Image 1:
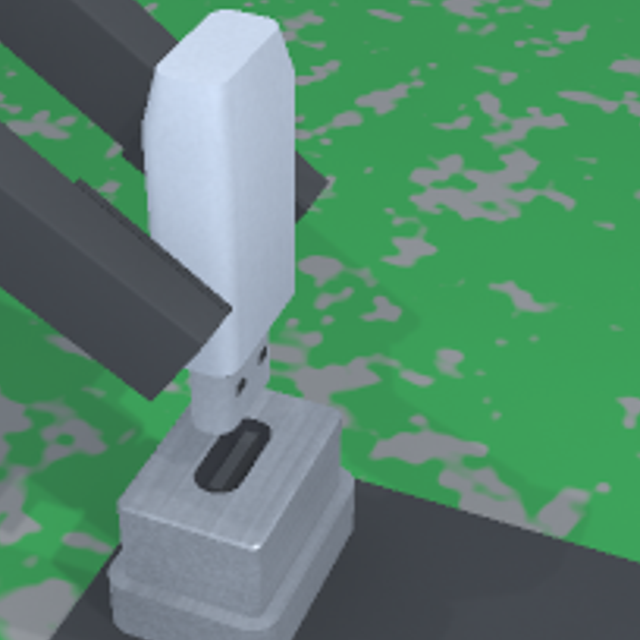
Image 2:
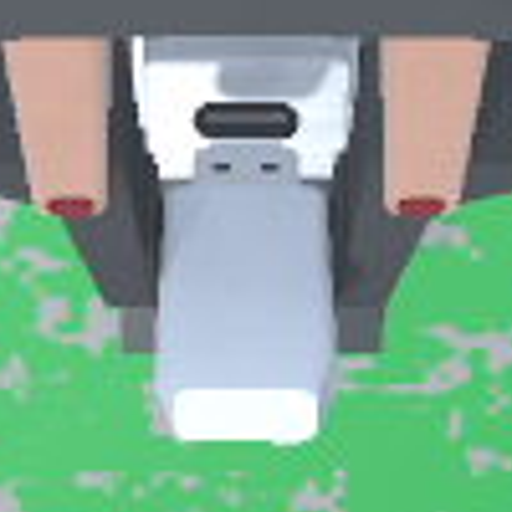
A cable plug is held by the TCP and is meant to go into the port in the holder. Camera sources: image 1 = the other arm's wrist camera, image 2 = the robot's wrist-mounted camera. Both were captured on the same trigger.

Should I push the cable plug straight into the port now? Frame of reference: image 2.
Yes. It's lined up and straight, so guide it straight in.
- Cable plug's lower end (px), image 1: (231, 399)
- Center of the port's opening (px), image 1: (233, 454)
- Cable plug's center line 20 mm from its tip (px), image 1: (226, 263)
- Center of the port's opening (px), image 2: (246, 121)
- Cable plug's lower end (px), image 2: (246, 161)
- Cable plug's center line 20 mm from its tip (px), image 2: (245, 258)
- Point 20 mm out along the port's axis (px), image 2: (246, 211)
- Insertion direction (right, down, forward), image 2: [0.00, -0.74, 0.67]
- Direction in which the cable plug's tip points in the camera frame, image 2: [0.00, -0.74, 0.68]
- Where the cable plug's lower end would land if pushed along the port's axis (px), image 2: (246, 121)
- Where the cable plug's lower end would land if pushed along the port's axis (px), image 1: (233, 455)
